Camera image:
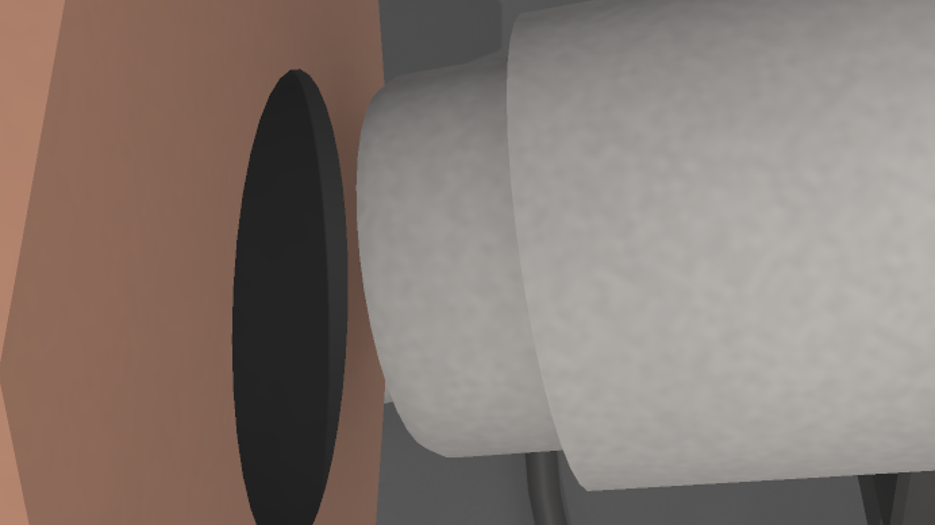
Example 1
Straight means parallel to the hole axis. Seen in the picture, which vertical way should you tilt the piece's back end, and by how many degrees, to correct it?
Down, 8°
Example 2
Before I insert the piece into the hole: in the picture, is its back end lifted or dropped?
Lifted
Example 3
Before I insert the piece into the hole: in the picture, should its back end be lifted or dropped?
Dropped
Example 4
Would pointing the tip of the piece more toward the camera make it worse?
No
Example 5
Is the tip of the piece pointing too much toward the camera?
No
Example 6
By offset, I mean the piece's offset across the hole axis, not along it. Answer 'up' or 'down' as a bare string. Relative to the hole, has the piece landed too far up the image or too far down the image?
up
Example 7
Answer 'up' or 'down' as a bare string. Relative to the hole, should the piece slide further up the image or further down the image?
down
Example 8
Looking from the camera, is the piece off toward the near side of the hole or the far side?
Far side
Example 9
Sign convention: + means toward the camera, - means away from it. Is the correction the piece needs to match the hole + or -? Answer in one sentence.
The correction is +.
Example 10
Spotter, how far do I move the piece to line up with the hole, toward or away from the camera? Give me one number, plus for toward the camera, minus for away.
+11.3 mm
